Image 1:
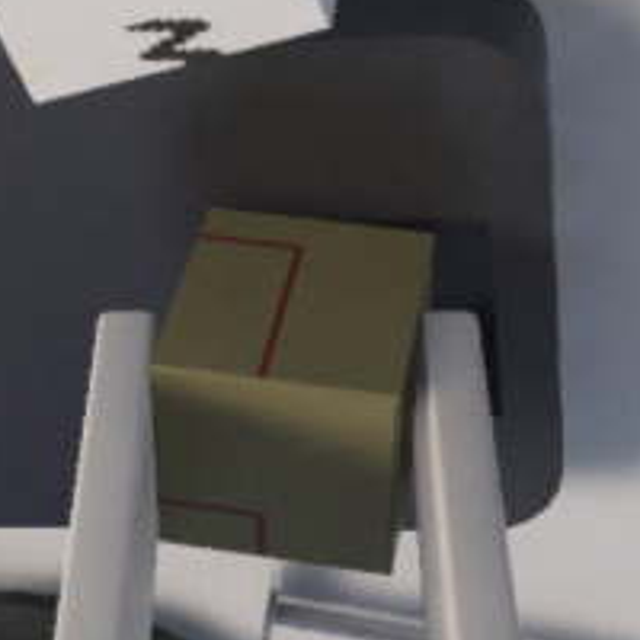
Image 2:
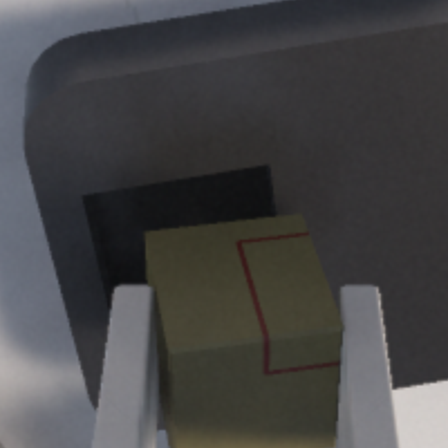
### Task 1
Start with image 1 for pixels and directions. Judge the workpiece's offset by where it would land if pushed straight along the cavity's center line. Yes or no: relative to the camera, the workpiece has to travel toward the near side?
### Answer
No
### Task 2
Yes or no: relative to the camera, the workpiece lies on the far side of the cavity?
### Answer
No
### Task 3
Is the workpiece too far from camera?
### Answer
No
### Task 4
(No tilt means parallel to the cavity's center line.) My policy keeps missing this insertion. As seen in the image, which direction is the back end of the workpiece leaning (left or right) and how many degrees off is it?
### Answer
Left, 4 degrees
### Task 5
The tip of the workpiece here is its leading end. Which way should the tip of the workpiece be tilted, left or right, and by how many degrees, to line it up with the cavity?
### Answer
Left, 4 degrees
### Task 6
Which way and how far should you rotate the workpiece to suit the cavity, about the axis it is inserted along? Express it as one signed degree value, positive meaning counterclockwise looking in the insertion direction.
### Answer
+7°
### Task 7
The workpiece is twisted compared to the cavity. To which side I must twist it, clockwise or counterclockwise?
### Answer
Counterclockwise
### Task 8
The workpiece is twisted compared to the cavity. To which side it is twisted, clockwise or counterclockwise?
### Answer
Clockwise
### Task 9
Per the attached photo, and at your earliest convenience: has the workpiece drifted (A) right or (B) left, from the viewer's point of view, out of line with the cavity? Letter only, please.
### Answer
B
